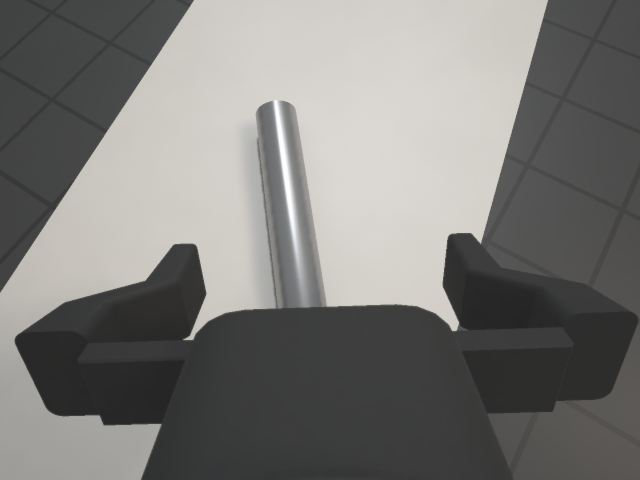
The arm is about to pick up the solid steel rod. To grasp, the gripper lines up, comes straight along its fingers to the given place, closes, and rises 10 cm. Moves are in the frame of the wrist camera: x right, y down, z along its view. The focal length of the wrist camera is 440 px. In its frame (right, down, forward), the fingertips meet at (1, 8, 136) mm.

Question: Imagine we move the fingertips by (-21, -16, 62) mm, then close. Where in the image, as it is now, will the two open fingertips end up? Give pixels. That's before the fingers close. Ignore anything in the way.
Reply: (191, 225) and (357, 219)

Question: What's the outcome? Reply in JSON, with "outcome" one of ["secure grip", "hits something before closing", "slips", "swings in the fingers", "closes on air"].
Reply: {"outcome": "slips"}

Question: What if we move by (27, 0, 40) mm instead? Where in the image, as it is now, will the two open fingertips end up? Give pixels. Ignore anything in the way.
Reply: (295, 264) and (483, 257)

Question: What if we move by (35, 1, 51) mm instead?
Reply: (316, 265) and (493, 258)
